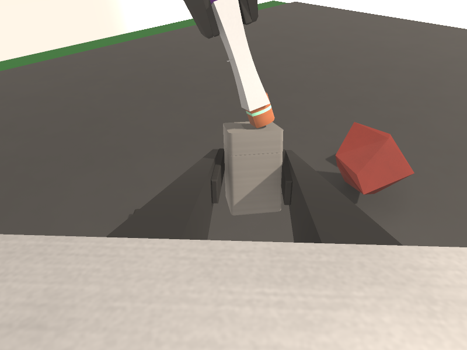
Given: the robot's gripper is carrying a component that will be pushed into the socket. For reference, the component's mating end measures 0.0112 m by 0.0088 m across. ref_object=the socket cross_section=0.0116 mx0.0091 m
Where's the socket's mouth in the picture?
(251,126)
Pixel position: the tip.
(261,123)
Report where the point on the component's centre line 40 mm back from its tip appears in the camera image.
(225,14)
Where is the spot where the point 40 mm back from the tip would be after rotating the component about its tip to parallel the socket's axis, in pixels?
(261,7)
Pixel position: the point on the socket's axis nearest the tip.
(251,123)
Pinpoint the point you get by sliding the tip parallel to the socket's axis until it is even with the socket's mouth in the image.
(261,126)
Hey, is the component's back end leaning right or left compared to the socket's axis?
left
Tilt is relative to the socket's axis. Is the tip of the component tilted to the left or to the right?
The tip is tilted to the right.
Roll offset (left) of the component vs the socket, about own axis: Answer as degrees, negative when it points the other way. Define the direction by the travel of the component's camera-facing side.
-3
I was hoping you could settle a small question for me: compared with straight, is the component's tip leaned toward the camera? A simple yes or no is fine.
No
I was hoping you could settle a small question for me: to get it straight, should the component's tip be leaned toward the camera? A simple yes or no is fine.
Yes
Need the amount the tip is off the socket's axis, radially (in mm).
3.8 mm
